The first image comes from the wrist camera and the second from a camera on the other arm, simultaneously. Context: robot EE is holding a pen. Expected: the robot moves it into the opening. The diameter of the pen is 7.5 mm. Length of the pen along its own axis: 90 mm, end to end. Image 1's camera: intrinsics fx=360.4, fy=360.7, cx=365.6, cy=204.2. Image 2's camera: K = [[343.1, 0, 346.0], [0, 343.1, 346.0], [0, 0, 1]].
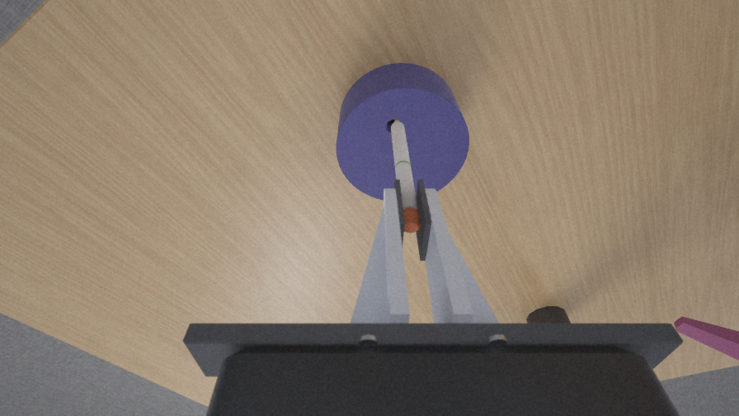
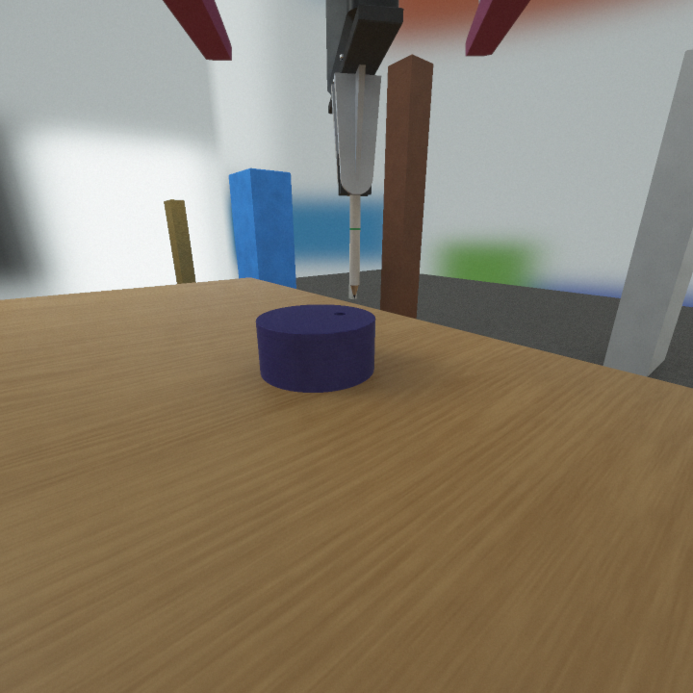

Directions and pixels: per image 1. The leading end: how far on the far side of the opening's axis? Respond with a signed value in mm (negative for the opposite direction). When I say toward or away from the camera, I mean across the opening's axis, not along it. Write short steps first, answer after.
Image 1: leading end at [396, 119], opening at [393, 126]
Image 2: leading end at [354, 298], opening at [340, 313]
Let g be the gap along the axis, d the offset away from image 1's camera, and s the offset to the right in image 1
s ≈ 2.4 mm
In image 1 it looks -3.8 mm out along the axis: 0.48 g + 0.88 d - 0.01 s = -3.8
In image 2 it looks 11.7 mm out along the axis: 0.97 g - 0.07 d - 0.22 s = 11.7
Solving: g = 11.8 mm, d = -10.7 mm
=> -10.7
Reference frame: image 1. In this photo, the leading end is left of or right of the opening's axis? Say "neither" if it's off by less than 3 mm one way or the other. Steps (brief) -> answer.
Leading end at [396, 119], opening at [393, 126]
Gap along the axis ≈ 11.8 mm
Pushed straight in, it lands at [395, 110]
Its miss has a component of 3.9 px right
Scale that way ≈ 1.64 px/mm
Offset = 3.9 / 1.64 = 2.4 mm
=> neither
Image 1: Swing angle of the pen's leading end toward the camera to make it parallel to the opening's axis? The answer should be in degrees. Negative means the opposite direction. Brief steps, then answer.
Leading end at [396, 119]
50 mm back along its center line: [403, 169]
If it were straight, that would be at [403, 169]
The difference has a component of 0.1 px toward the camera
At about 1.73 px/mm, that's 0.1 / 1.73 = 0.1 mm
Its tail end leans asin(0.1 / 50) = 0° that way
=> 0
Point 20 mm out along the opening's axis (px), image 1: [395, 143]
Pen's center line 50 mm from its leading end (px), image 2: [354, 227]
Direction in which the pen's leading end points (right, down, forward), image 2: [0.00, 0.95, 0.32]
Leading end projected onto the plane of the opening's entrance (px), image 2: [354, 313]
